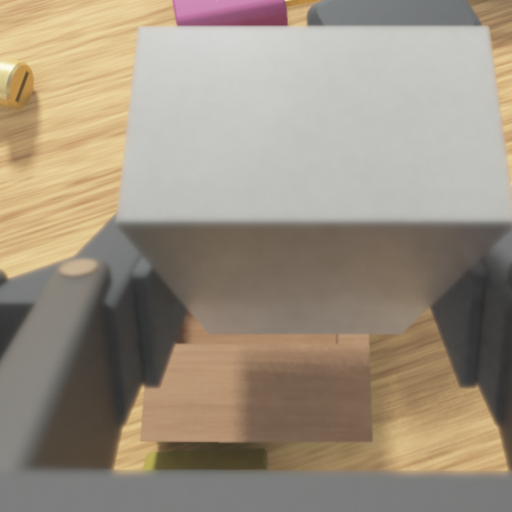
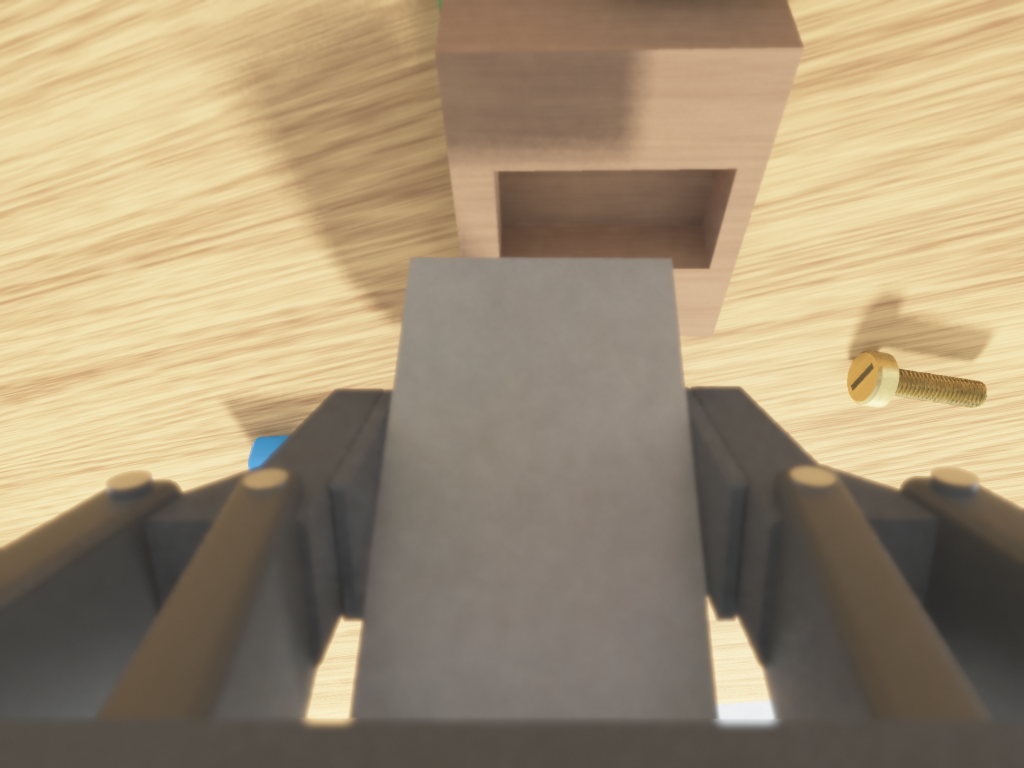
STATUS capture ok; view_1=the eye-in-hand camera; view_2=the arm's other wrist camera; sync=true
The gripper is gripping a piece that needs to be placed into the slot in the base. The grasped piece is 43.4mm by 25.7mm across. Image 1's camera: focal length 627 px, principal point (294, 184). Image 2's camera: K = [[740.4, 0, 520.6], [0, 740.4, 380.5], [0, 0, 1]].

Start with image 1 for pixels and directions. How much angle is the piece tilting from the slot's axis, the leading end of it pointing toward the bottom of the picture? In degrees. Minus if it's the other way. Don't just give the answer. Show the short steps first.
Leading end at (304, 278)
50 mm back along its center line: (309, 204)
If it were straight, that would be at (304, 218)
The difference has a component of 14.4 px toward the top of the picture
At about 6.05 px/mm, that's 14.4 / 6.05 = 2.4 mm
Its back end leans asin(2.4 / 50) = 3° that way, so its leading end points toward the bottom of the picture
Final answer: +3
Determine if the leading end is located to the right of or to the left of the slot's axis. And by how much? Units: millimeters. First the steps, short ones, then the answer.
Leading end at (304, 278), slot at (253, 292)
Gap along the axis ≈ 20.3 mm
Pushed straight in, it lands at (305, 292)
Its miss has a component of 51.5 px to the right
Scale that way ≈ 3.79 px/mm
Offset = 51.5 / 3.79 = 13.6 mm
Final answer: 13.6 mm right
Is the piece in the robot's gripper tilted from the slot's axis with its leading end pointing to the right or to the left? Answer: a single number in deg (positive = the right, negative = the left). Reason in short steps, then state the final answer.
Leading end at (304, 278)
50 mm back along its center line: (309, 204)
If it were straight, that would be at (304, 218)
The difference has a component of 5.4 px to the right
At about 6.31 px/mm, that's 5.4 / 6.31 = 0.9 mm
Its back end leans asin(0.9 / 50) = 1° that way, so its leading end points to the left
Final answer: -1
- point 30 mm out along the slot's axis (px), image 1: (242, 269)
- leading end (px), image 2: (540, 303)
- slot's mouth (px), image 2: (609, 223)
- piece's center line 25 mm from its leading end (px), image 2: (538, 426)
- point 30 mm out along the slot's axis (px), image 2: (619, 346)
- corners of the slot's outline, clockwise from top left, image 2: (493, 171), (737, 168), (709, 268), (500, 270)
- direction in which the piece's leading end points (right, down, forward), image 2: [0.03, -0.85, 0.52]
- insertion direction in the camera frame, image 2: [0.01, -0.83, 0.56]
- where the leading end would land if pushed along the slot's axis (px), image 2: (539, 223)
